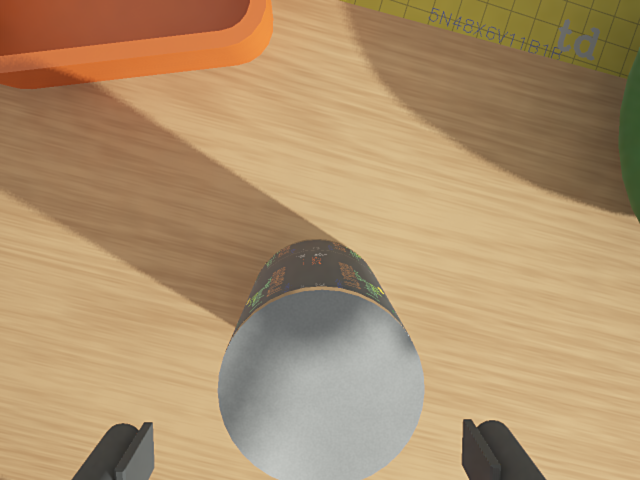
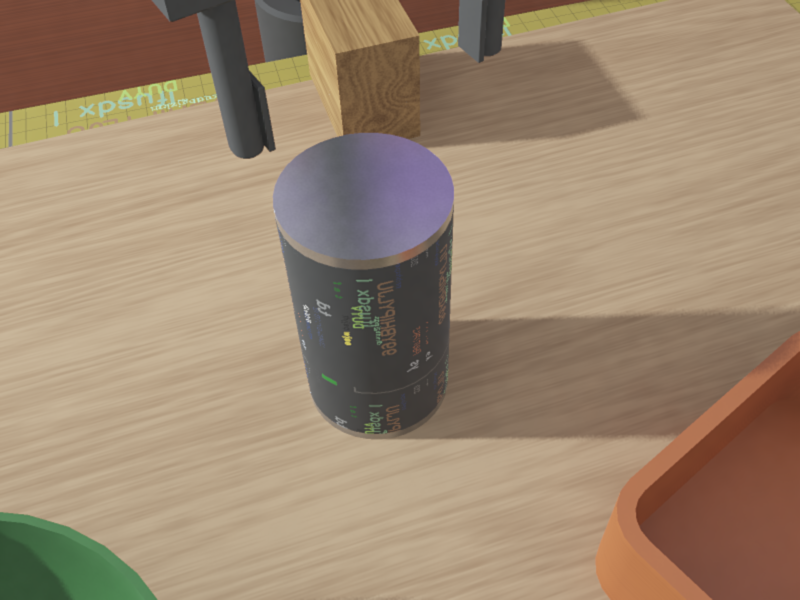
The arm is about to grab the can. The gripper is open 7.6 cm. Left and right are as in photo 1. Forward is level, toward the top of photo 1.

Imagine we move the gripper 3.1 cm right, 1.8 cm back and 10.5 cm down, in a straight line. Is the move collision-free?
No
